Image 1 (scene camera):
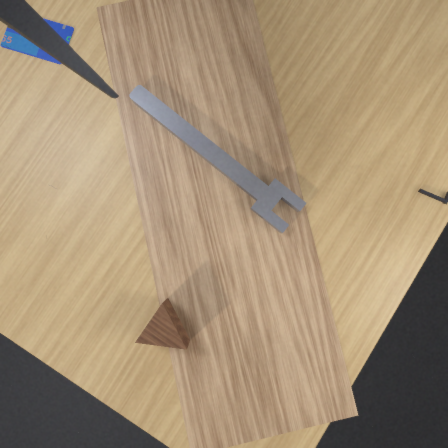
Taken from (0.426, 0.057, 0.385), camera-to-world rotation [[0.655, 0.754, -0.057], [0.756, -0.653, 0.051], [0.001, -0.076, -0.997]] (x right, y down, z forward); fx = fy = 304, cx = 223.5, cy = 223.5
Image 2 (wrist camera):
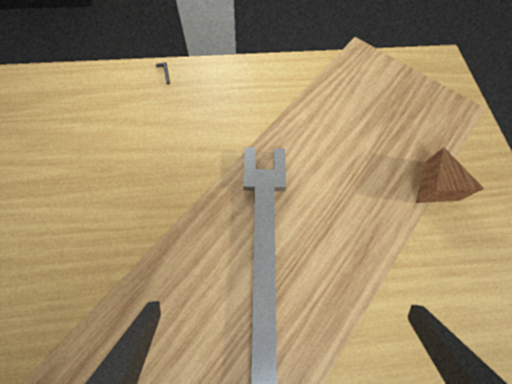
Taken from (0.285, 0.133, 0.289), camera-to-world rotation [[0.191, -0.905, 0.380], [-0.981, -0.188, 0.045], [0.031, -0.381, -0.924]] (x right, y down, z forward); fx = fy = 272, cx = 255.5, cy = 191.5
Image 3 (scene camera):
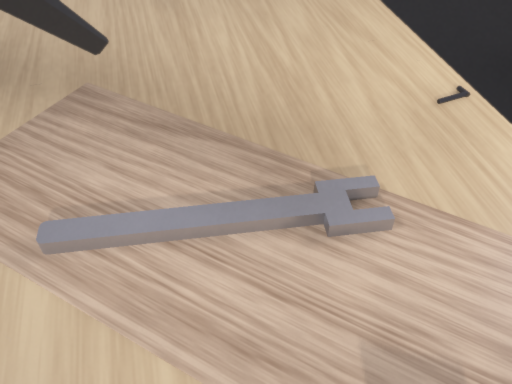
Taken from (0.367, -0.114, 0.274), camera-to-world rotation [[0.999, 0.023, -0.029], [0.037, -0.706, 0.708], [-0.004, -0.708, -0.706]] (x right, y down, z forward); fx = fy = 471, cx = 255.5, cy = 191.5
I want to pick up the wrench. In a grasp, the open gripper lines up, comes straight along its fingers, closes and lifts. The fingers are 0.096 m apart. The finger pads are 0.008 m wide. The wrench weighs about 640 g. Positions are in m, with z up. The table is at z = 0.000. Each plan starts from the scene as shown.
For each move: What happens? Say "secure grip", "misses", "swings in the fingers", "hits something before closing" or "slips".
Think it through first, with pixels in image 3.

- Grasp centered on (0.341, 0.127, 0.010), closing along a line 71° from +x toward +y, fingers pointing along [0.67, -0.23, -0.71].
Open fingertips: (207, 260) and (257, 173)
Their height above the table: 0.010 m
Way in: clear.
The fingers overlap it by 0.008 m from their tips.
They meet a corner or a slope.
That's too steep for friction to hold.
Answer: slips

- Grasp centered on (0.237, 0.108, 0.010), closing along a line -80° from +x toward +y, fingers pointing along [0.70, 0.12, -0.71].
Open fingertips: (98, 184) and (83, 283)
Their height above the table: 0.010 m
Way in: clear.
The fingers overlap it by 0.009 m from their tips.
Width at the pads: 0.021 m
Once gripped, the pads press on it head-on.
Weight: about 640 g
Center of mass: (233, 217)
That's more twist than the pads can resist.
Answer: swings in the fingers

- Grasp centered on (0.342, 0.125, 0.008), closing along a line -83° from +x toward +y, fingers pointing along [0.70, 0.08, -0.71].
Open fingertips: (233, 174) and (240, 268)
Their height above the table: 0.008 m
Way in: clear.
The fingers overlap it by 0.010 m from their tips.
Width at the pads: 0.022 m
Once gripped, the pads press on it head-on.
Weight: about 640 g
Center of mass: (233, 217)
The pads can hold that.
Answer: secure grip
